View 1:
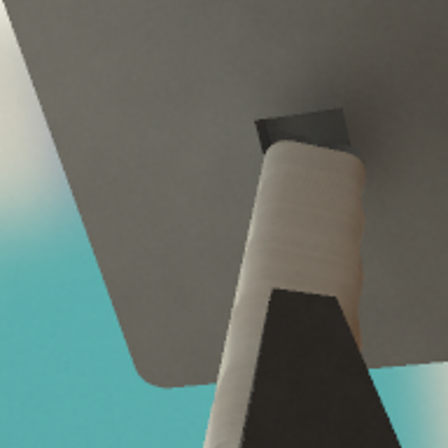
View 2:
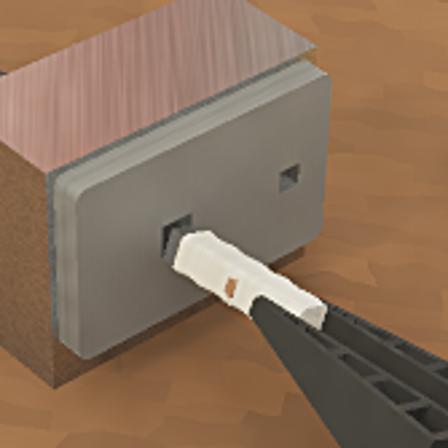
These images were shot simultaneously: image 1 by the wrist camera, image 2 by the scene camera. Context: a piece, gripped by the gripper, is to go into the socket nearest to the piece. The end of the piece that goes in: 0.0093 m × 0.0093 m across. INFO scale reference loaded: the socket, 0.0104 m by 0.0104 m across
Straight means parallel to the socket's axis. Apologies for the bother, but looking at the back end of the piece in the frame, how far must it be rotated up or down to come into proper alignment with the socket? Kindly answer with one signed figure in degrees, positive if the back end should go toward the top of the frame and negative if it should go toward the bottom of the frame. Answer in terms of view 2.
-3.6°
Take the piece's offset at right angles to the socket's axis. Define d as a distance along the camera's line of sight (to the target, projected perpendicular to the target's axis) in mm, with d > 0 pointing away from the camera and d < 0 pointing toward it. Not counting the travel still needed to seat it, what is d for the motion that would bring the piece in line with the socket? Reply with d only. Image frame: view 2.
1
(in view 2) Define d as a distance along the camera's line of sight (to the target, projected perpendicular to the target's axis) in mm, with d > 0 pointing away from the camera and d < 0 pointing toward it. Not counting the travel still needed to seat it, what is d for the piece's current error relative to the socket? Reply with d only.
-1
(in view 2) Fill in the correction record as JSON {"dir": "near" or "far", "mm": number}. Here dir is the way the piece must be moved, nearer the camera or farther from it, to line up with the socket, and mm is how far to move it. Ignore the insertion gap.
{"dir": "far", "mm": 1}
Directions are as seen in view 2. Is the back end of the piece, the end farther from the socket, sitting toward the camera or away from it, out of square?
Away from it
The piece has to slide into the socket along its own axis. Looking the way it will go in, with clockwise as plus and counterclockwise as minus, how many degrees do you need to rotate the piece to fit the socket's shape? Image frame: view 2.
-22.4°
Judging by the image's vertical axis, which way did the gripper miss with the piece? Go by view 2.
Down
